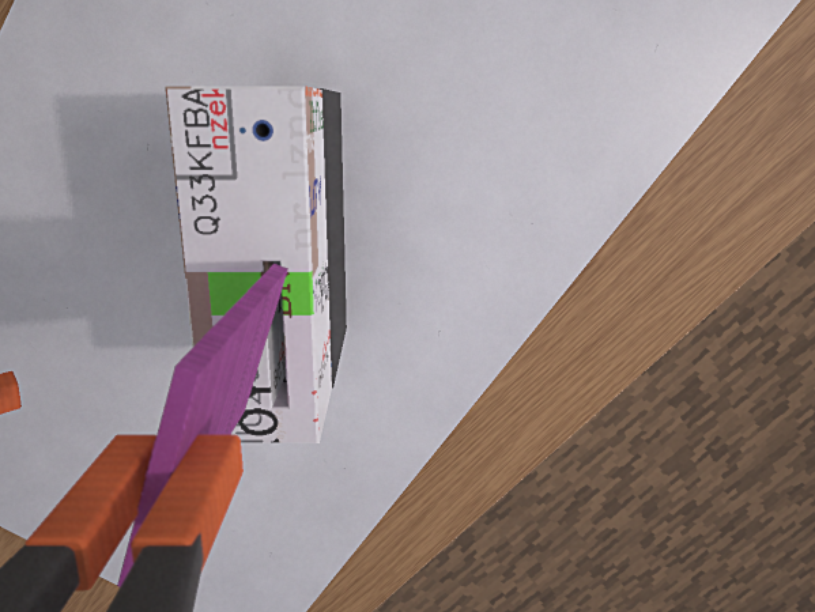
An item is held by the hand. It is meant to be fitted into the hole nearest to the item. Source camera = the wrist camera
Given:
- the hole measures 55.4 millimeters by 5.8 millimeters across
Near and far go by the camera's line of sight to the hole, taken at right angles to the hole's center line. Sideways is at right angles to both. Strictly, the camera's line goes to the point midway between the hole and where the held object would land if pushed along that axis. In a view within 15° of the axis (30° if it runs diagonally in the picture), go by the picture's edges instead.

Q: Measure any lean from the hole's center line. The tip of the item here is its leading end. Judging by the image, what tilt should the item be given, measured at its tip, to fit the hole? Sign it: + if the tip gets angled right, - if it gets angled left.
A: -2°
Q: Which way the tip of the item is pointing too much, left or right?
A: It points too much to the right.
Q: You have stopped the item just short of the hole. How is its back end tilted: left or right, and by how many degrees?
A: Left, 2°
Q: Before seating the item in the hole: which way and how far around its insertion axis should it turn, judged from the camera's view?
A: counterclockwise 19°
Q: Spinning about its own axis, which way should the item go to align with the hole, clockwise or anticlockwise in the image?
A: It should go anticlockwise.
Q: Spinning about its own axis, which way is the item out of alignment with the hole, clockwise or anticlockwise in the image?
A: It's out clockwise.
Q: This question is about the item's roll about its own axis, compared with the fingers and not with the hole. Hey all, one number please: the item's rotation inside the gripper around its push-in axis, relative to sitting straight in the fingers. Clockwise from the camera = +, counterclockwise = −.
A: 19°
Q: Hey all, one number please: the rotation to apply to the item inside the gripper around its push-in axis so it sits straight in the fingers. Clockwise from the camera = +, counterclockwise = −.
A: -19°
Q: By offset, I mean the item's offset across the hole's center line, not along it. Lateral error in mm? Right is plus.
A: -5 mm
